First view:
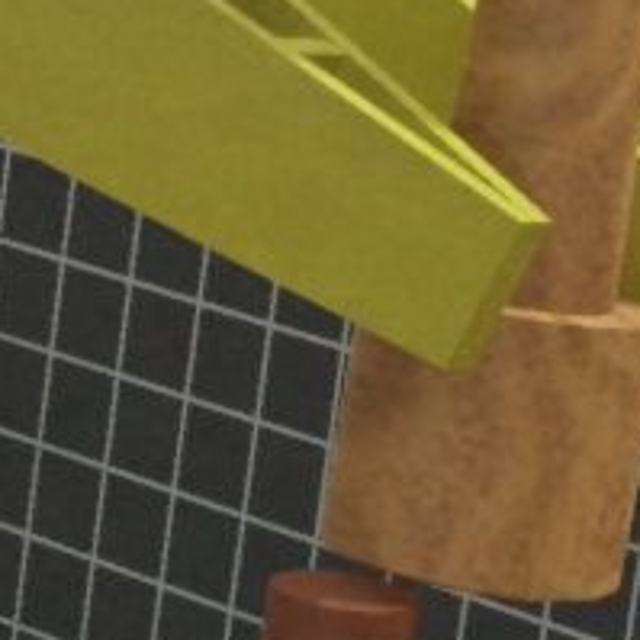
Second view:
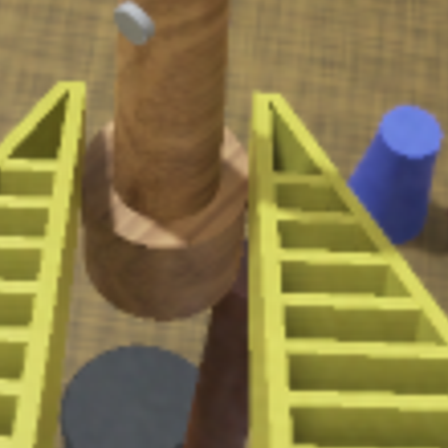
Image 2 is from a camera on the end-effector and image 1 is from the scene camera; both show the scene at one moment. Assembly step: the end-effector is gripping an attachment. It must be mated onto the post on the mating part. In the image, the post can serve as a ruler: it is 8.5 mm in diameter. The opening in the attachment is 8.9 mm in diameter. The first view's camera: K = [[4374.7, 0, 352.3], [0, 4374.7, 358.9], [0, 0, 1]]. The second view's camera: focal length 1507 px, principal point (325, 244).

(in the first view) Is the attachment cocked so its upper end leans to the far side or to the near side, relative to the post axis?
Far side
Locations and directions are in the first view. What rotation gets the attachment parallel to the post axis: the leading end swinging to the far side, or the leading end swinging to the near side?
Far side
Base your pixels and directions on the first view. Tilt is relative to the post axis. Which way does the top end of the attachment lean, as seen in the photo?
Right
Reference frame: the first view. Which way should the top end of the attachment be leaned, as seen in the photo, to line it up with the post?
Left
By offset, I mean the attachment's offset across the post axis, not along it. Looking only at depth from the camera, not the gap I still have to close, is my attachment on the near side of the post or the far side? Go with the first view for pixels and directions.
It's on the far side.
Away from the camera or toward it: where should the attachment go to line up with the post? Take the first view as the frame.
Toward it
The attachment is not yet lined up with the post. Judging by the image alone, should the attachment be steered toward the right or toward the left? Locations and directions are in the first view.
Toward the left
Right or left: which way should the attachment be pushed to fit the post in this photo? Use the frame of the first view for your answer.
It should be pushed to the left.
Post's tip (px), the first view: (344, 590)
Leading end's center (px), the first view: (467, 562)
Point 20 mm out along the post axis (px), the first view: (394, 244)
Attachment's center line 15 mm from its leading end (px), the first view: (512, 311)
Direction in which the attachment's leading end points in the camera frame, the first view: [-0.17, 0.97, 0.16]
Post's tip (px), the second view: (258, 268)
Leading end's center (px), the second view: (162, 253)
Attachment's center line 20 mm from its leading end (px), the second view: (167, 153)
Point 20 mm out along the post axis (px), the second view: (282, 171)
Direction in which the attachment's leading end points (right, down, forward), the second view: [-0.12, 0.52, 0.85]
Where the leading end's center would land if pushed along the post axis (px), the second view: (162, 256)
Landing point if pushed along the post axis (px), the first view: (466, 571)
